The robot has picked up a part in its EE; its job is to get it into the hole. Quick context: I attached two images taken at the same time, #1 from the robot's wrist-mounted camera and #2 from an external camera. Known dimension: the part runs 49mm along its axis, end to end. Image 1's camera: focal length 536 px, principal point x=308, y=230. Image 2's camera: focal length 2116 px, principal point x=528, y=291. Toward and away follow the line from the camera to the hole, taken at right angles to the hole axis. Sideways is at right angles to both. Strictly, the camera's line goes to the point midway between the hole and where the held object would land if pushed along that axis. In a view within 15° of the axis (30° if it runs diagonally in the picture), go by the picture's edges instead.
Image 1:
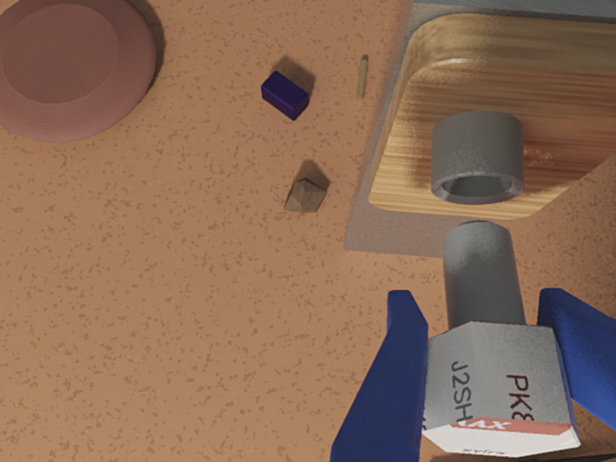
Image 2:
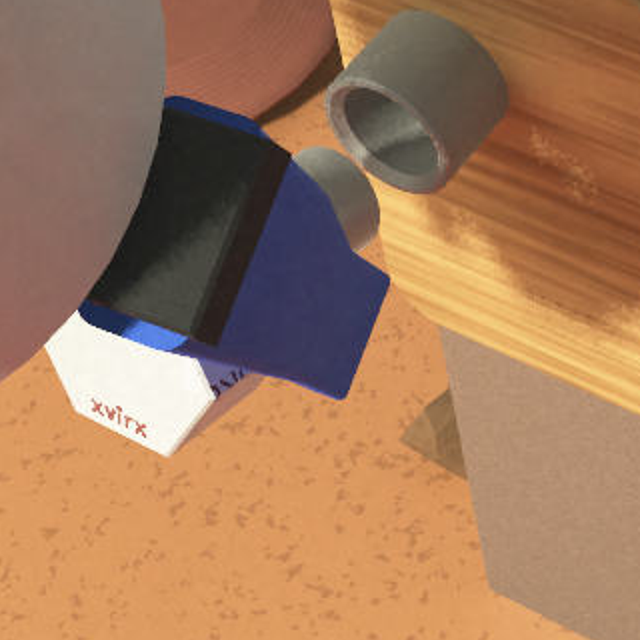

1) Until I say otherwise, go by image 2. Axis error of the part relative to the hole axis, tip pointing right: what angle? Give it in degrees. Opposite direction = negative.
9

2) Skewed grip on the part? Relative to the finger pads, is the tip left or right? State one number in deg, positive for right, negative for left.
5

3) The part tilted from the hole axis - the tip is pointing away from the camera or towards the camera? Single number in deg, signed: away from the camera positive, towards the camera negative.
15

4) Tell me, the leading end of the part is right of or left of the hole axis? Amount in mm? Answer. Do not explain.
0.6 mm right

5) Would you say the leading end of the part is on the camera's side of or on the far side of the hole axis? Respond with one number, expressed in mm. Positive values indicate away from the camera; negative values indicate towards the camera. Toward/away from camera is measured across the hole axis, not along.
0.9
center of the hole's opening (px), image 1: x=476, y=190
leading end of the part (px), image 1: x=474, y=234
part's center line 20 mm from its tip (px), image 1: x=484, y=307
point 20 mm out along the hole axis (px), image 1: x=476, y=267
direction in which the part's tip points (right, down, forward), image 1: [0.07, -0.83, 0.55]
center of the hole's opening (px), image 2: x=384, y=138
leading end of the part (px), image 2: x=341, y=193
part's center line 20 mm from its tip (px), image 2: x=256, y=253
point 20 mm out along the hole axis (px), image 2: x=305, y=227
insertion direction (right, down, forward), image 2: [0.54, -0.68, 0.50]
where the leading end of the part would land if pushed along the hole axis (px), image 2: x=385, y=143
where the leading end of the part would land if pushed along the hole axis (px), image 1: x=474, y=192
